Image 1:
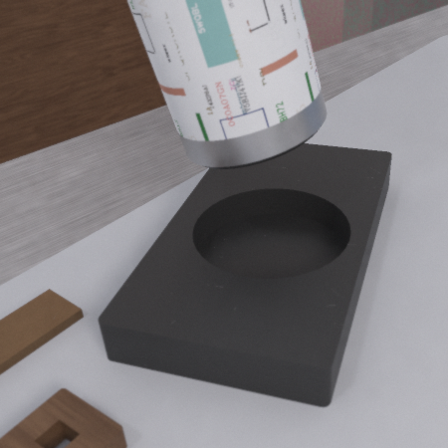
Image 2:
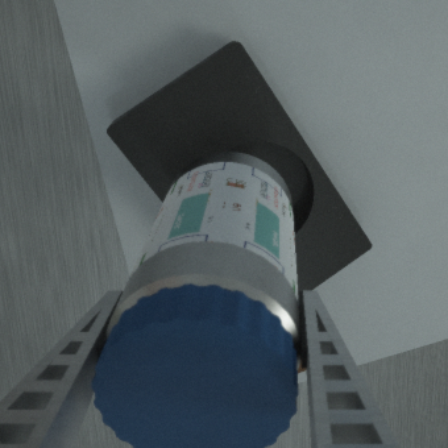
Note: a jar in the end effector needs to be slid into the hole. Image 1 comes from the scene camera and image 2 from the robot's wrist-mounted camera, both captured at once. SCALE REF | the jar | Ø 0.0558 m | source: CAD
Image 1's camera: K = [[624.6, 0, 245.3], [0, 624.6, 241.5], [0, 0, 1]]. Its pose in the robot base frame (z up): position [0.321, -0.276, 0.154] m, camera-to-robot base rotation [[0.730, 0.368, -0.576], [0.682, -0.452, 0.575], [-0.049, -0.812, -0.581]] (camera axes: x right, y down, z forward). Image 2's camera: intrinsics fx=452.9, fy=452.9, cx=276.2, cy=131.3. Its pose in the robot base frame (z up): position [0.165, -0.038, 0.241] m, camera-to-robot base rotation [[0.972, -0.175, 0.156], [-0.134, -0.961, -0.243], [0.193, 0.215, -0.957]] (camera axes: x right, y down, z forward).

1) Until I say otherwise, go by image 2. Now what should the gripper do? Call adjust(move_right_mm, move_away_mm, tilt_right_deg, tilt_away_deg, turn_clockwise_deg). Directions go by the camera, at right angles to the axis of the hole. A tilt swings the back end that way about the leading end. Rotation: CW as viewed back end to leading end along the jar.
adjust(14.1, 13.6, 13, -5, 0)
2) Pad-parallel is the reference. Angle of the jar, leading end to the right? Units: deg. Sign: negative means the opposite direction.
0
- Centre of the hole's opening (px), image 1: [271, 229]
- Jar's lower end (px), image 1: [256, 134]
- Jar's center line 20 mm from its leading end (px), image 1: [241, 85]
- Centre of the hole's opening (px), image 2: [258, 197]
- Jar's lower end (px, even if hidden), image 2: [230, 206]
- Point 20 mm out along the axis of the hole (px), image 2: [264, 212]
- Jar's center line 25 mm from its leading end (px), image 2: [224, 238]
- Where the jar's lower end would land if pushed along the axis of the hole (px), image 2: [224, 183]
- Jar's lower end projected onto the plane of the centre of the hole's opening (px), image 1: [259, 203]
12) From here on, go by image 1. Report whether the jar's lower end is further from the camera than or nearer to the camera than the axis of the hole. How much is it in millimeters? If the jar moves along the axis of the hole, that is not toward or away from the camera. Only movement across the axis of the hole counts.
19.1 mm further
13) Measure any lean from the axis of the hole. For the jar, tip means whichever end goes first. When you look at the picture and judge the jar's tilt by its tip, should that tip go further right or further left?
The tip should go further left.
